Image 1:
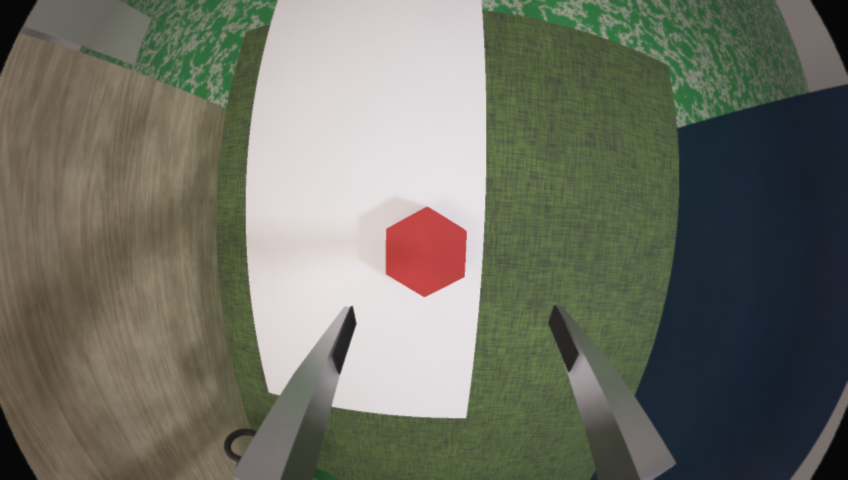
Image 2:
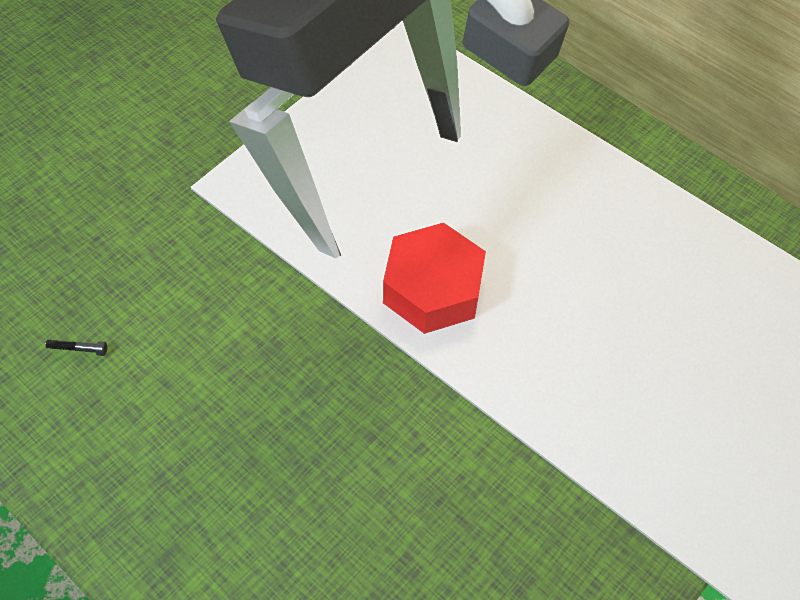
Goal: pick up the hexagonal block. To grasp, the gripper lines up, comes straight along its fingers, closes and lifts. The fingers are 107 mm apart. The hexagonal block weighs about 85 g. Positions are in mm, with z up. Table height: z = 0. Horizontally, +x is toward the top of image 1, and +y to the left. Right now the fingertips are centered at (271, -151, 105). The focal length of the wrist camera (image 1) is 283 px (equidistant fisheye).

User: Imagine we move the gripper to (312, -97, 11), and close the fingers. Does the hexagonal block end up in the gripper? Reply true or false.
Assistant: false
